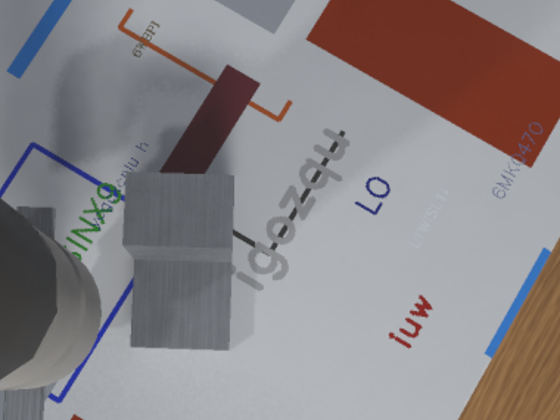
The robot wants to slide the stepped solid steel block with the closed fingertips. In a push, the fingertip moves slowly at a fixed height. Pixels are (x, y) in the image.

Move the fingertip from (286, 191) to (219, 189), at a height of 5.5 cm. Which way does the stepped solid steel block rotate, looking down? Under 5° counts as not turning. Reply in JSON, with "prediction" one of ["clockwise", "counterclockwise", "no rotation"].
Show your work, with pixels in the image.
In the image, it goes mostly left.
The center of mass is at (182, 241). Projected to the push's height, it's at (178, 231).
The push's line passes above the center of mass.
Pushing left, above the center of mass, turns it counterclockwise.
Answer: {"prediction": "counterclockwise"}
